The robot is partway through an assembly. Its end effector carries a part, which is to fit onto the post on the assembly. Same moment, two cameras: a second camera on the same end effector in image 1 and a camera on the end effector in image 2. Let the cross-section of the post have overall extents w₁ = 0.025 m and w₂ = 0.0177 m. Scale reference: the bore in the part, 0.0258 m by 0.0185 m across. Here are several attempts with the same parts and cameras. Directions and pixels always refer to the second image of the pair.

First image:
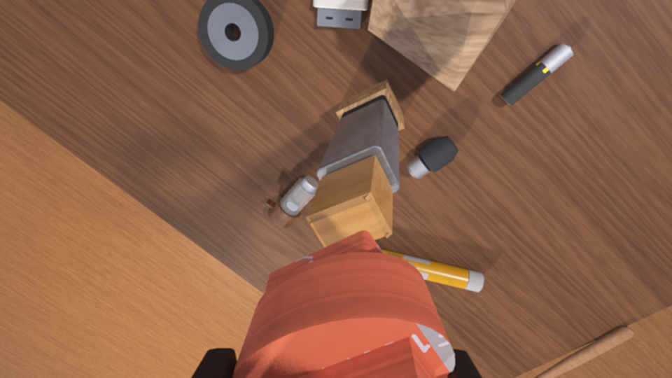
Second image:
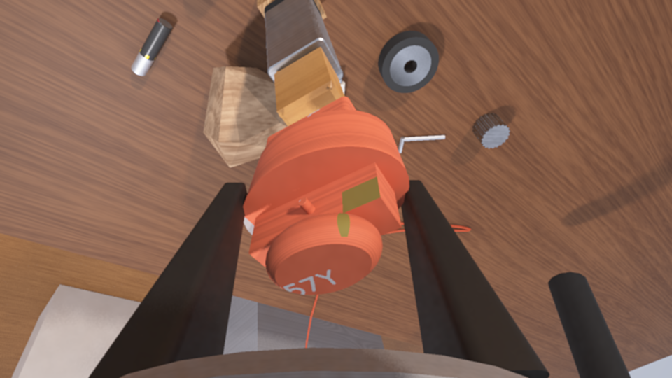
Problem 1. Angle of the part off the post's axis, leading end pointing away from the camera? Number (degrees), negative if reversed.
+3
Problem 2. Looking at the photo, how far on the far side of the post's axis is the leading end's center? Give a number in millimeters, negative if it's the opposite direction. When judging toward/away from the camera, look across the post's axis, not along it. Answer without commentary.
-2.7
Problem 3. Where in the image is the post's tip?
[315, 115]

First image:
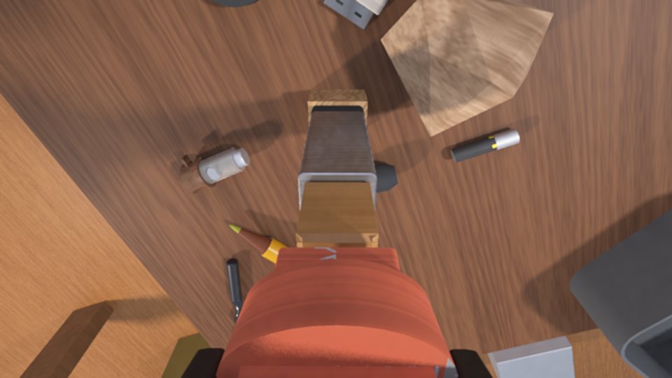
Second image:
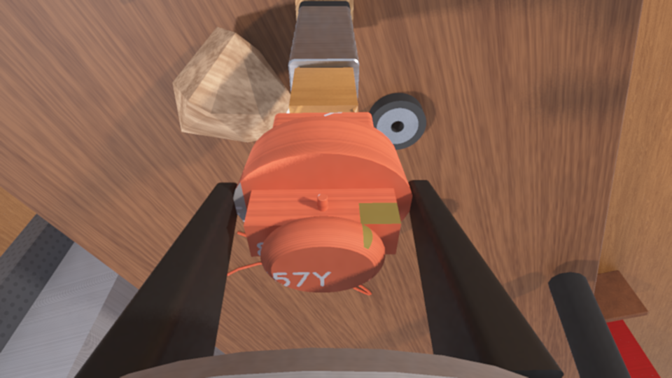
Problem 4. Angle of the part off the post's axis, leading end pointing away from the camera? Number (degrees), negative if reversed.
0
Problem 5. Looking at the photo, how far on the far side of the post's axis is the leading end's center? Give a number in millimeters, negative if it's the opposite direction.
0.0
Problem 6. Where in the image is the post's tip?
[324, 129]

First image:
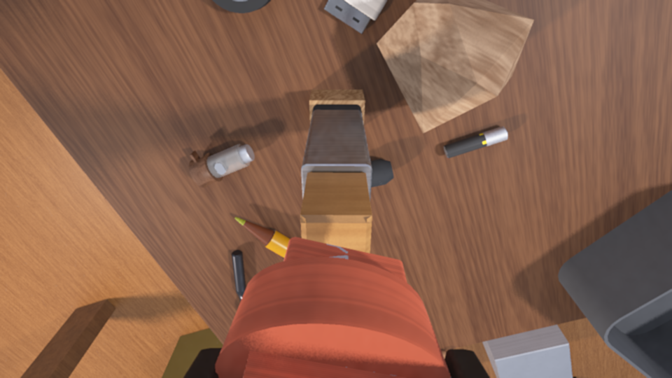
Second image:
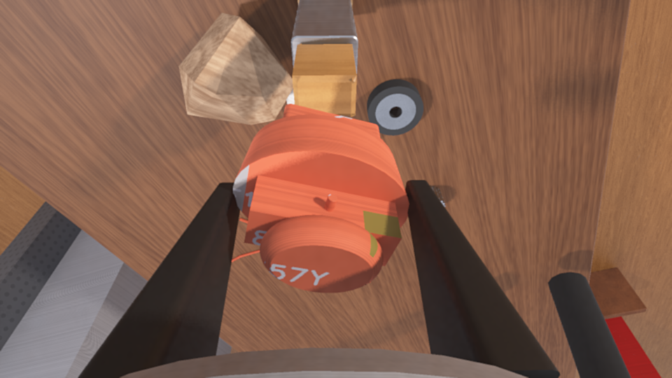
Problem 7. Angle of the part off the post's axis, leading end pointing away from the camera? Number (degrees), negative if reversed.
0
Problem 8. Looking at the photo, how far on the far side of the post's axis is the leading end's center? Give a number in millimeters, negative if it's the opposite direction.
+4.2
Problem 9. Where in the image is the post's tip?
[324, 98]
